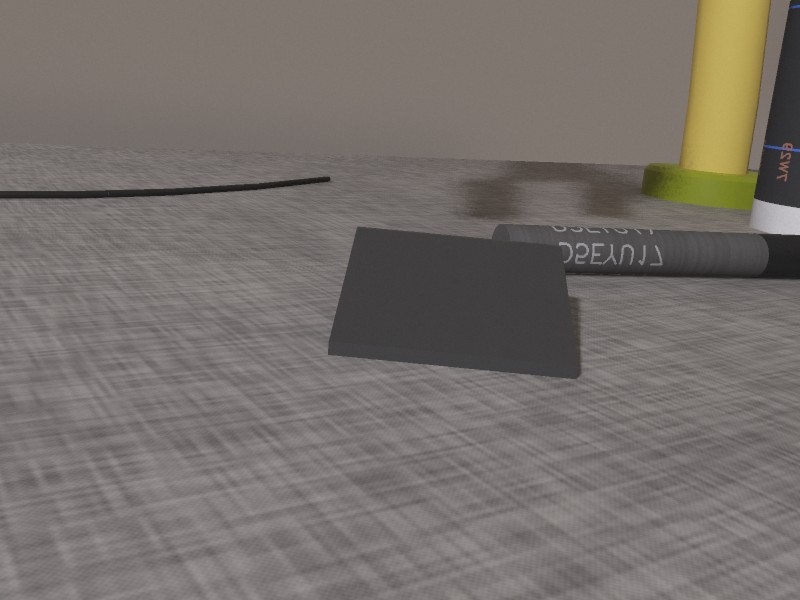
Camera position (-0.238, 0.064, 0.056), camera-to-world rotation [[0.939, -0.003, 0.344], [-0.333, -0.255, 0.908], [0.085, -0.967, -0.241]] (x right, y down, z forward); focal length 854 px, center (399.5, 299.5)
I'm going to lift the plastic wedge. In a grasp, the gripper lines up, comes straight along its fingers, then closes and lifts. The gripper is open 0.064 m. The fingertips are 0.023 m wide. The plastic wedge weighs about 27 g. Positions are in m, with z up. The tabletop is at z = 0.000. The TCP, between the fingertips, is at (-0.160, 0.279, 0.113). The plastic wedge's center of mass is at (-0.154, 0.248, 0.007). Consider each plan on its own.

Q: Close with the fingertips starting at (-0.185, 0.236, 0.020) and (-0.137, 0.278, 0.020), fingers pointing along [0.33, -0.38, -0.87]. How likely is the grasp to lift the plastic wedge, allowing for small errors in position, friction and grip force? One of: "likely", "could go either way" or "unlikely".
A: unlikely

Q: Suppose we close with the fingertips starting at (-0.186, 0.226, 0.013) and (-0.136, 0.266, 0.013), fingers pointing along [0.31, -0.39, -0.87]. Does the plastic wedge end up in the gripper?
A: No
